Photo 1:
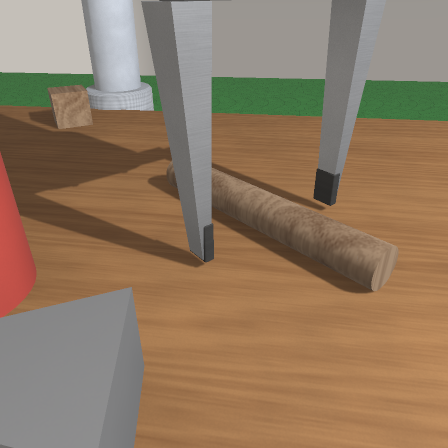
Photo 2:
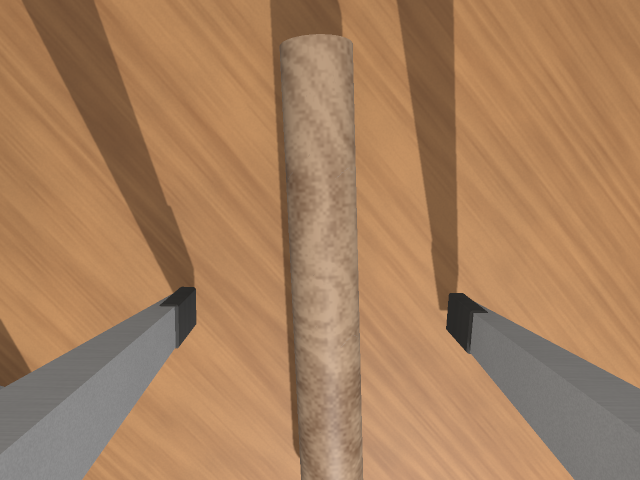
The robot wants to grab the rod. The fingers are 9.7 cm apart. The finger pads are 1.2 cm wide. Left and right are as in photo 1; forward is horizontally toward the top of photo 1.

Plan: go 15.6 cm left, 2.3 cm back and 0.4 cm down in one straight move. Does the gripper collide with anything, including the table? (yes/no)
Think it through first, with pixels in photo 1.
Path of the gripper's tip: (269, 225) to (3, 254)
Height above the table: 0.6 cm to 0.1 cm
After 4.2 cm, a finger hits the rod at (268, 201).
Answer: yes
